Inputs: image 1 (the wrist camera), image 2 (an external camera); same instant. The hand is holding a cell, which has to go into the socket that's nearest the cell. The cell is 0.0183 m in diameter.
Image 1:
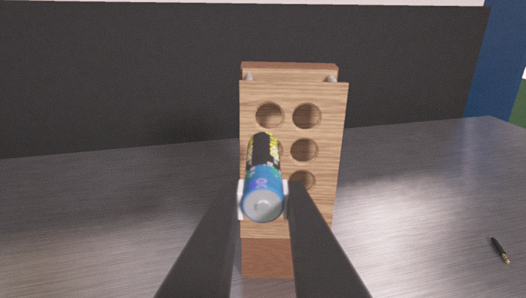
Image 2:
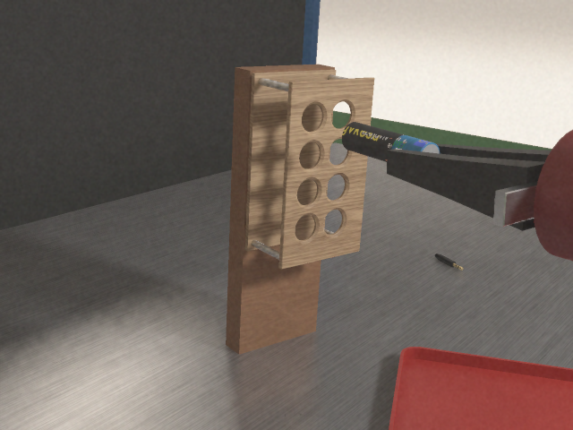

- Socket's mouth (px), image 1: (268, 117)
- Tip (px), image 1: (263, 145)
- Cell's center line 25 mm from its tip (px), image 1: (263, 164)
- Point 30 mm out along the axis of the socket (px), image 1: (269, 133)
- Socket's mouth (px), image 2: (314, 118)
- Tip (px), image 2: (352, 136)
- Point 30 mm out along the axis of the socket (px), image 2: (343, 126)
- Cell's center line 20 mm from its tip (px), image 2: (374, 142)
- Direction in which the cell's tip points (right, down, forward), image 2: [-0.61, -0.27, 0.75]
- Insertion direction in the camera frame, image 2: [-0.61, -0.27, 0.75]
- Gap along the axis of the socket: 43 mm
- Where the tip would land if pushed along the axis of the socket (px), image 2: (309, 123)
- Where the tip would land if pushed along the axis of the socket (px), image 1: (263, 121)

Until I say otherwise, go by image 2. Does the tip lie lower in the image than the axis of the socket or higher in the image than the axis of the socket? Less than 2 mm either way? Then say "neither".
Lower

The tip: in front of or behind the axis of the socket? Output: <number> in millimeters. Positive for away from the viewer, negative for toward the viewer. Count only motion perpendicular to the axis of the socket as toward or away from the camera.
-3

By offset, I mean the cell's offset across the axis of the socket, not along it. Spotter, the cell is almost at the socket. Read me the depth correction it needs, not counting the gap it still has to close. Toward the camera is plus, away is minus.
-3 mm

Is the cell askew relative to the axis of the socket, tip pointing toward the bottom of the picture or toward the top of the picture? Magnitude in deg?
0°
